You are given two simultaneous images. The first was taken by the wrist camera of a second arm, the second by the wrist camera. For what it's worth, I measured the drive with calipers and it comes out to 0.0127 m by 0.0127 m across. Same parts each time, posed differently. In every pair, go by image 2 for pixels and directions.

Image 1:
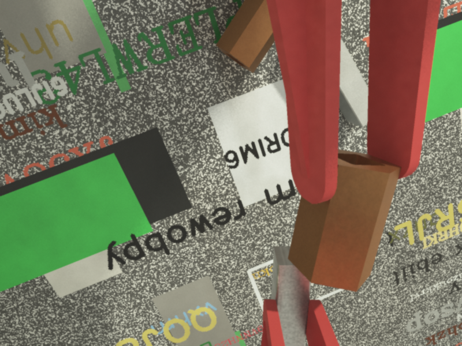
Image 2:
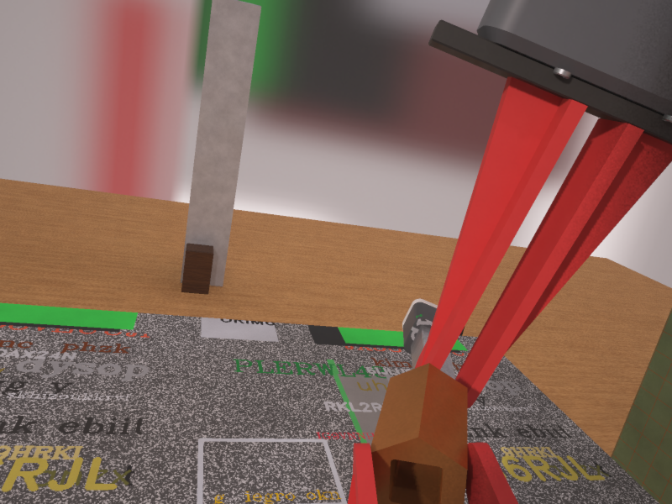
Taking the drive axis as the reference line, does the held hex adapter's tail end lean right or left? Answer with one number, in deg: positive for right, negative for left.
-8
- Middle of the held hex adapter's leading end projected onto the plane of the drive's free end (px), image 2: [426, 398]
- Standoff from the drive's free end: 1.8 mm

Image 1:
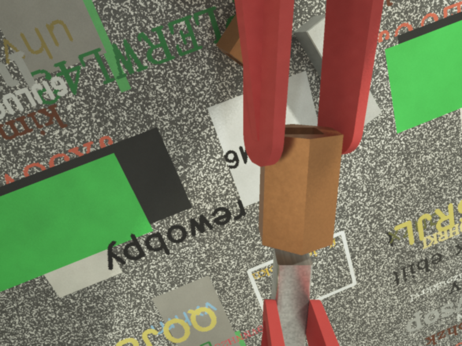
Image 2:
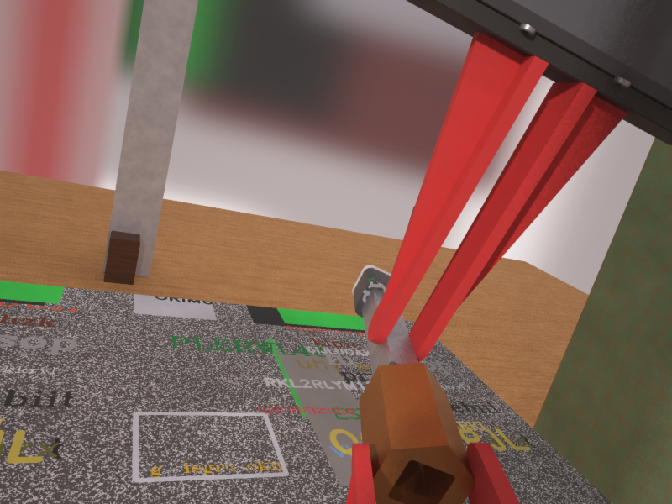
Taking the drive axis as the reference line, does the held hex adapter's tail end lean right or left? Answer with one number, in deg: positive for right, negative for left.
-1
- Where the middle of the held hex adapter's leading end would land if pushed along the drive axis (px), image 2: [399, 382]
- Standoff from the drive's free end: 8.2 mm

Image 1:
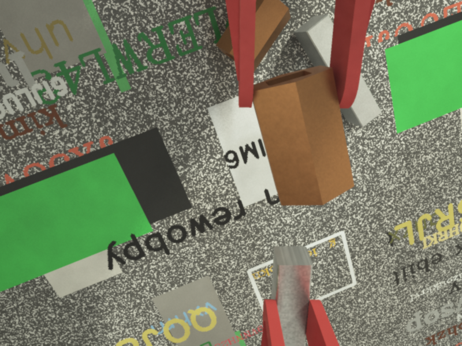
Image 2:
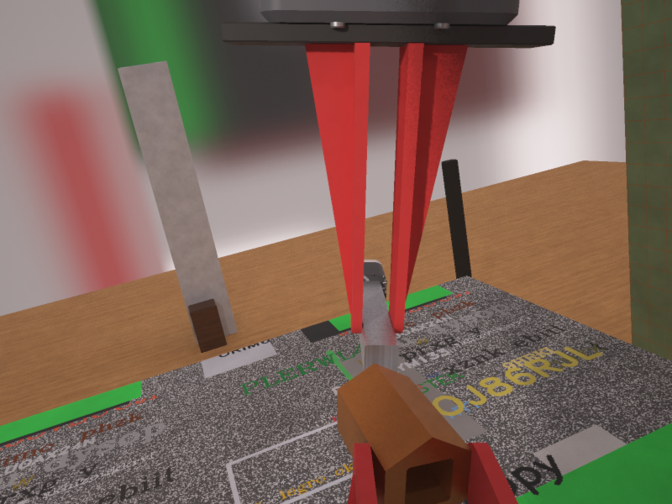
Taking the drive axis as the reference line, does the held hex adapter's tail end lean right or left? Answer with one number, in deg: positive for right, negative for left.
+16
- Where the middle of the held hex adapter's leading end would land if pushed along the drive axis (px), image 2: [367, 360]
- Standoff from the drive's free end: 26.9 mm

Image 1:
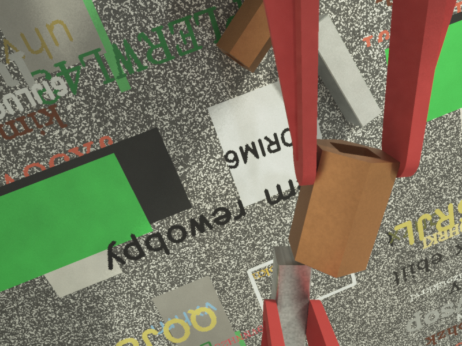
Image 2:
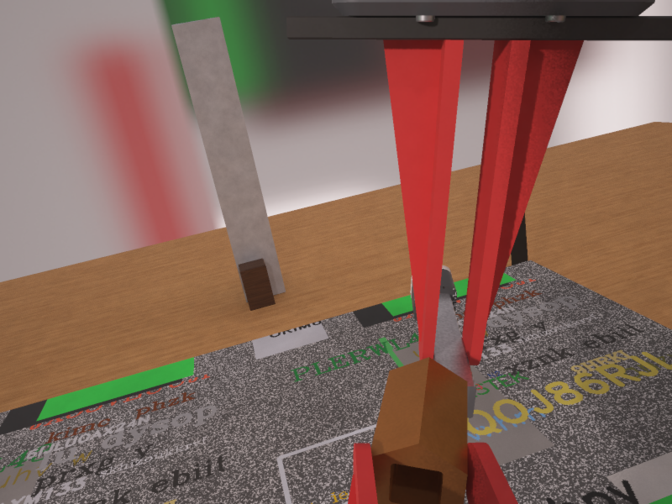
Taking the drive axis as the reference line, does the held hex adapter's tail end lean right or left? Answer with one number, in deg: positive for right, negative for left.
-8
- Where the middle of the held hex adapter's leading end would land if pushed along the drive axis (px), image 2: [425, 386]
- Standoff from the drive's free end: 3.9 mm

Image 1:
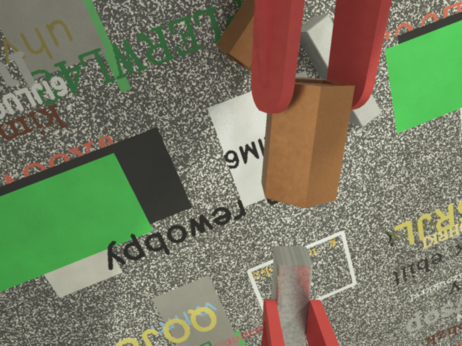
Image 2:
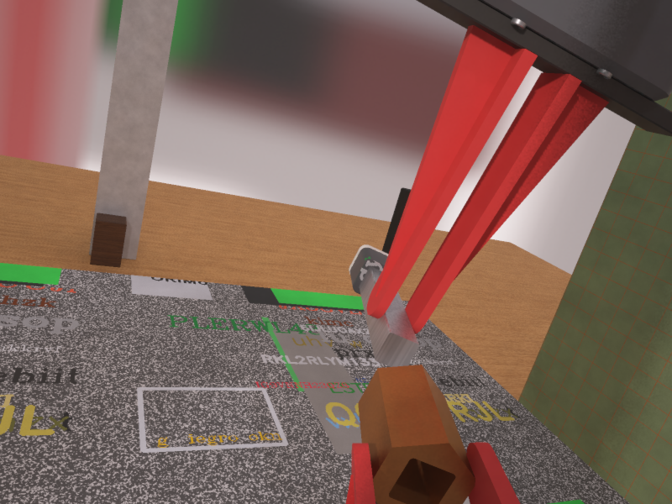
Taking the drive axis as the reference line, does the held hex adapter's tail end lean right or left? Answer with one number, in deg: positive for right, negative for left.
-1
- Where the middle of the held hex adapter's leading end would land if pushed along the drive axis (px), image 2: [390, 360]
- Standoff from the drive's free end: 24.0 mm
